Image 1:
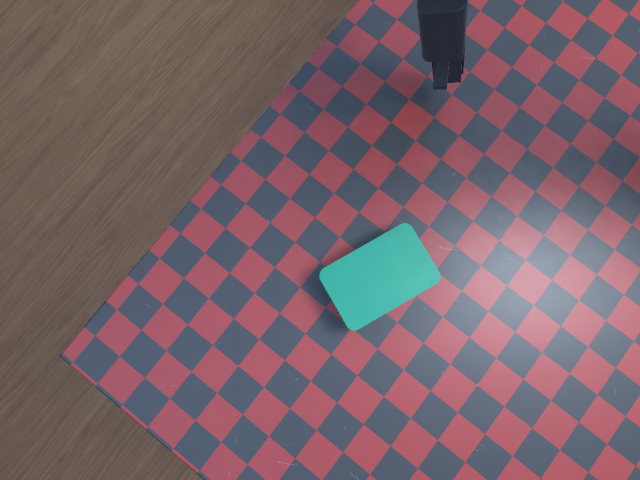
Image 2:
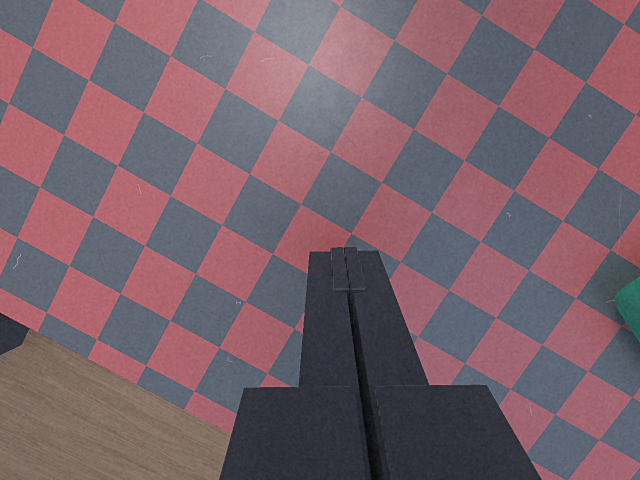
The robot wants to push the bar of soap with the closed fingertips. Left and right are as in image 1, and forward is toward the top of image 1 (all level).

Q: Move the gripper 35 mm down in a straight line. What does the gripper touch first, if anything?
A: The table
